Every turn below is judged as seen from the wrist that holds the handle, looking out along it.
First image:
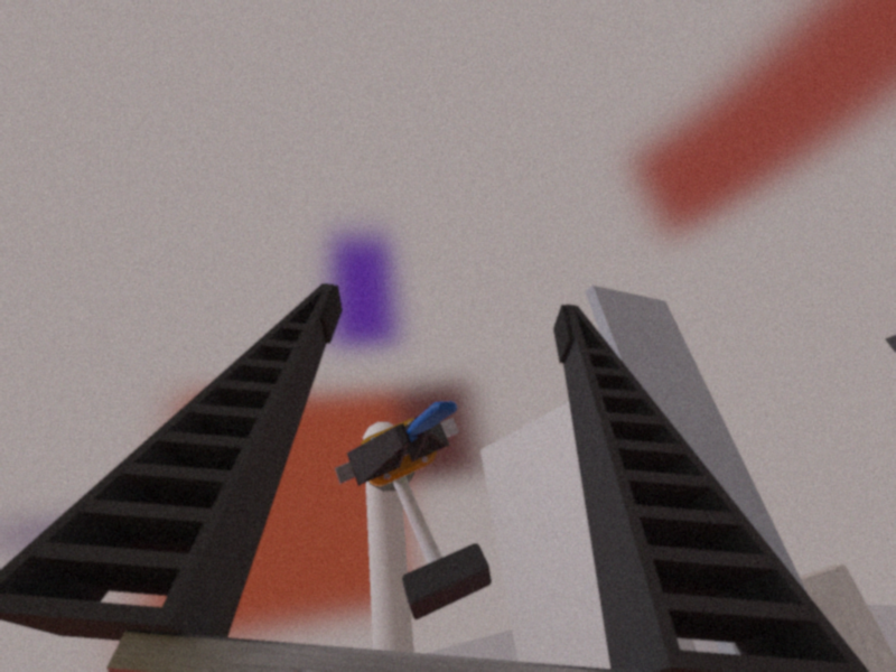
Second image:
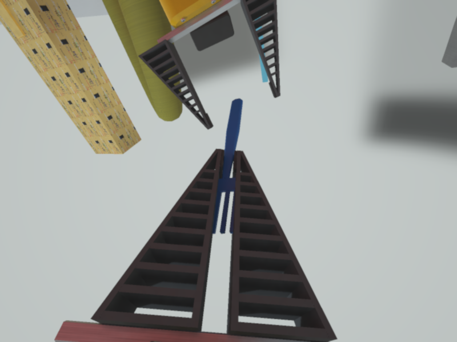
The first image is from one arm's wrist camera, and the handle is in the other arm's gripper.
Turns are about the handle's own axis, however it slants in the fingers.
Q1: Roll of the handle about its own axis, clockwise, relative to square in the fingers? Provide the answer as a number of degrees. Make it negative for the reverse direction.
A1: -18
